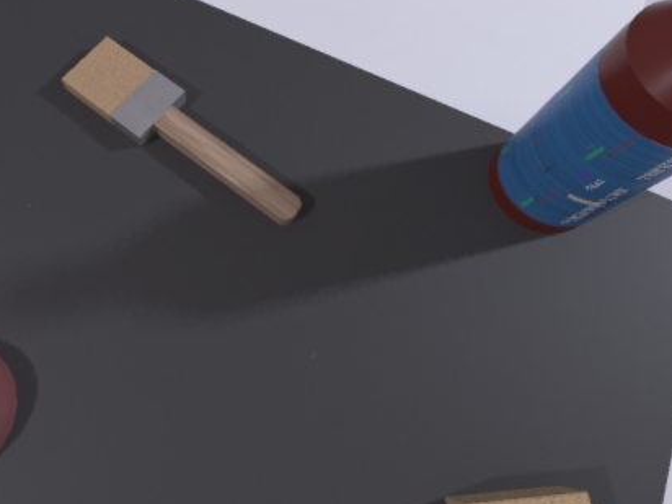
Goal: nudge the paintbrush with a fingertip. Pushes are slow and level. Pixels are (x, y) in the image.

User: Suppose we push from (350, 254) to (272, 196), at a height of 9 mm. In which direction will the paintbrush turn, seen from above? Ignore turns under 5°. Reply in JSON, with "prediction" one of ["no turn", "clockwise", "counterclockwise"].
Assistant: {"prediction": "no turn"}
